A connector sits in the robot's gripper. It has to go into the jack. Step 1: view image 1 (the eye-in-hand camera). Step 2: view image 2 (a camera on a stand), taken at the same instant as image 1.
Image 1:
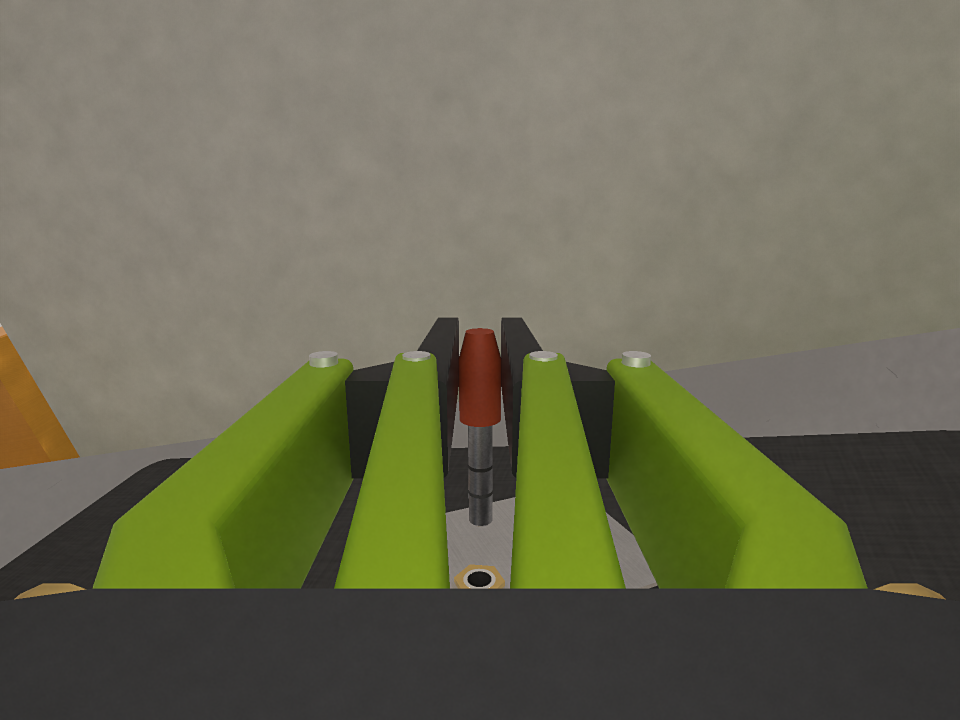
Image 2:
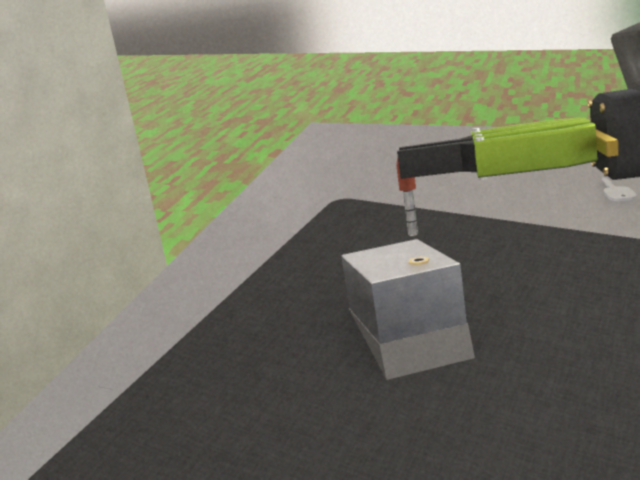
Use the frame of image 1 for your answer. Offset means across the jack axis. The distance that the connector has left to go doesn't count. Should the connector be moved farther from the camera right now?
No
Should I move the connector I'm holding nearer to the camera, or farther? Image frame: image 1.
I should move it nearer.
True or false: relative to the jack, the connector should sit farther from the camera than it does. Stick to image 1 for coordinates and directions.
False
